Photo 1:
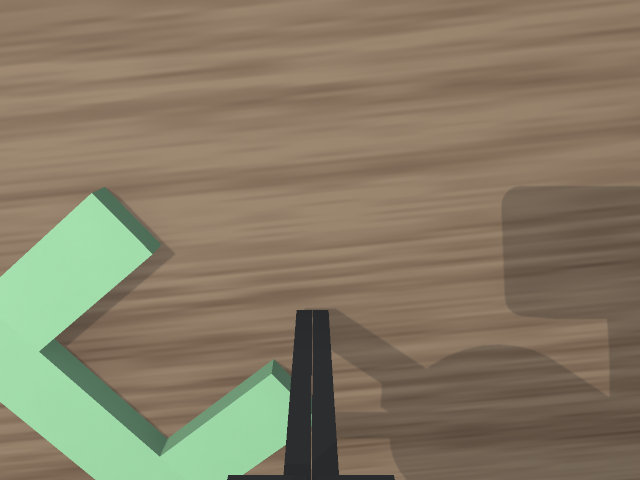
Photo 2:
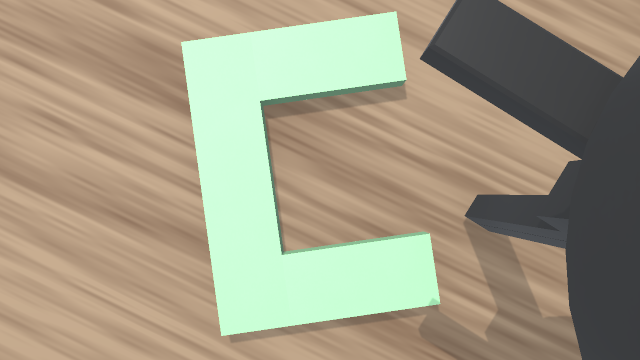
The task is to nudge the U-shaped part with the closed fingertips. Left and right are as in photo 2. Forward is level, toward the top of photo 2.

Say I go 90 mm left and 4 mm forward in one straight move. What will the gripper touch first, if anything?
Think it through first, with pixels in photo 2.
Path of the gripper's tip: (482, 212) to (256, 203)
Height above the table: 5 mm to 5 mm
After 75 mm, a finger hits the U-shaped part at (274, 208).
Answer: The U-shaped part
